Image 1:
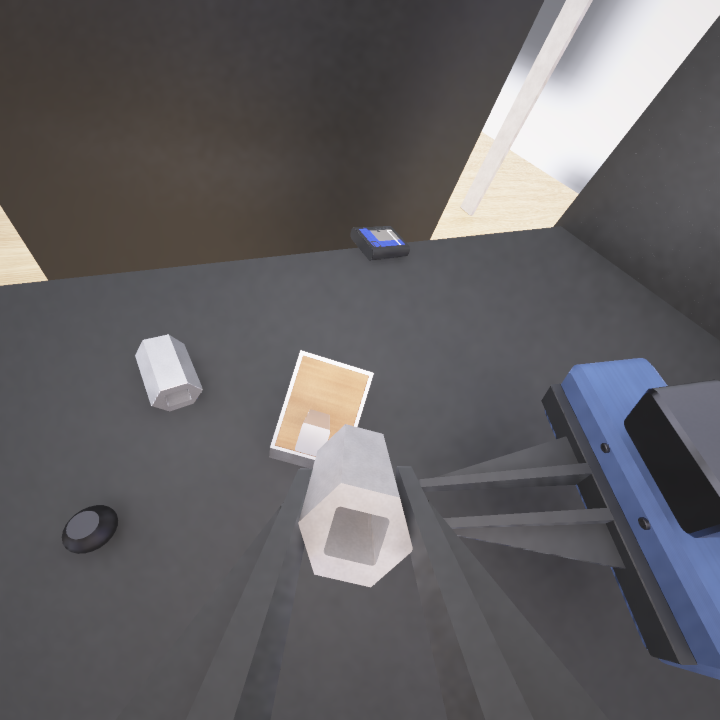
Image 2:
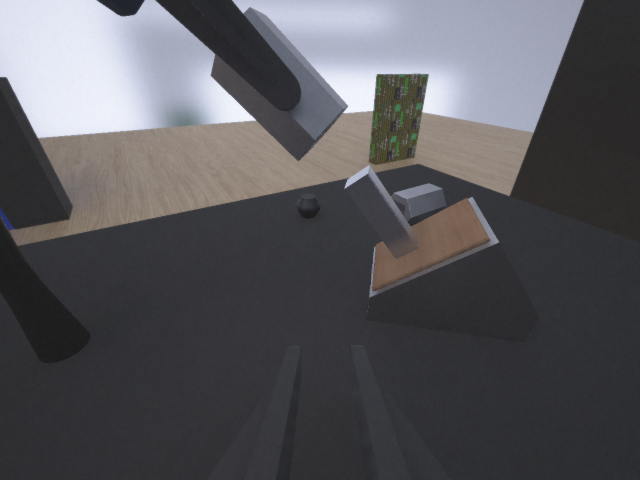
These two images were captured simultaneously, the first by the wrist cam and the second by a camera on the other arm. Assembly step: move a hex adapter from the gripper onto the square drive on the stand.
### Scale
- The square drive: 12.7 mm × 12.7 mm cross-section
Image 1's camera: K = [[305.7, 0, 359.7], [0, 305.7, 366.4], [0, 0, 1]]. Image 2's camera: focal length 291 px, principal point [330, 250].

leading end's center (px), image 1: [355, 459]
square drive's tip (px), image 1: [312, 440]
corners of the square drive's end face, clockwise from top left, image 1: [303, 422], [330, 430], [322, 458], [294, 450]
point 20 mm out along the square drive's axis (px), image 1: [309, 453]
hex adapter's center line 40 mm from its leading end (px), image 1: [356, 536]
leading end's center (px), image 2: [323, 133]
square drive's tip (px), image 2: [357, 176]
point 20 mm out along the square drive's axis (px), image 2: [331, 139]
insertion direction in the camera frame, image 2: [0.60, 0.72, 0.35]
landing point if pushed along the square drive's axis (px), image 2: [359, 185]
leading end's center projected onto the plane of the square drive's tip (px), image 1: [350, 443]

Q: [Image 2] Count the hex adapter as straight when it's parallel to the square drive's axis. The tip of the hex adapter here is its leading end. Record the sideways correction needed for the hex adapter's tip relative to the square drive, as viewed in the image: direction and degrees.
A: Left, 9°

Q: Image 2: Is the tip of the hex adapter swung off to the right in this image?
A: Yes.

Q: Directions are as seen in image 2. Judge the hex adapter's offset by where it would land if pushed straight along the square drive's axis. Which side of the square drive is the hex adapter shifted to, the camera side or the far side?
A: The camera side, 16.8 mm.

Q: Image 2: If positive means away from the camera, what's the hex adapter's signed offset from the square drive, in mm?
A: -16.8 mm

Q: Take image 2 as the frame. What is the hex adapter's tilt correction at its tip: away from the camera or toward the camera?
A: The tip needs 4° away from the camera.

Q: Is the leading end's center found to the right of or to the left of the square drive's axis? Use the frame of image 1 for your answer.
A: right

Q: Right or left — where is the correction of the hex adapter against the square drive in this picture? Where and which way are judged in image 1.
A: Left
